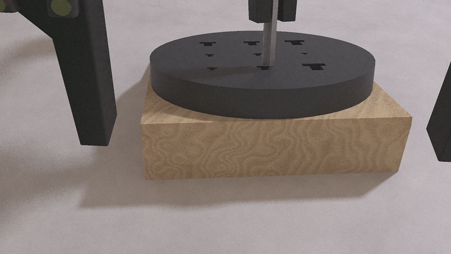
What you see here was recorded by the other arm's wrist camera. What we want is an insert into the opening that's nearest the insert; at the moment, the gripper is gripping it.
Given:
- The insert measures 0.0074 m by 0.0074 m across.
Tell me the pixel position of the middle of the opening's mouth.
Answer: (264, 67)
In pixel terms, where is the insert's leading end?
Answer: (269, 65)
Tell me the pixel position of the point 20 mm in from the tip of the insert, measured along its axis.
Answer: (271, 32)
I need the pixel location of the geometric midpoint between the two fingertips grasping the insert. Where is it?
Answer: (271, 20)
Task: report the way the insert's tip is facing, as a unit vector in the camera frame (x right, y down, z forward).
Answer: [-0.03, 0.93, 0.37]
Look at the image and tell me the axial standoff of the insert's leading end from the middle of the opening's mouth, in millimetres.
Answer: 1.5
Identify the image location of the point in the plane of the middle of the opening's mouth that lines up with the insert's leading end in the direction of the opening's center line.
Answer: (269, 67)
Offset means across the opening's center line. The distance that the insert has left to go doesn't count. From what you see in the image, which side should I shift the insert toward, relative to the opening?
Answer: The left
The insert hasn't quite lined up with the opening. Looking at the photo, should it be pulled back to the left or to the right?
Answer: It should be pulled back to the left.
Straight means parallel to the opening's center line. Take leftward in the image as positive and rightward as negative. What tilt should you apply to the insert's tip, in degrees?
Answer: -2°
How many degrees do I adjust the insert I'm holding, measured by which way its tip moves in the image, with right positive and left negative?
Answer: 2°
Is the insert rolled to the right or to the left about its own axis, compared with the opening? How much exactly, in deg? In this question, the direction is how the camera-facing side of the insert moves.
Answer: Hard to tell from this view: somewhere between 7 degrees right and 45 degrees right. A closer look or another angle would help.
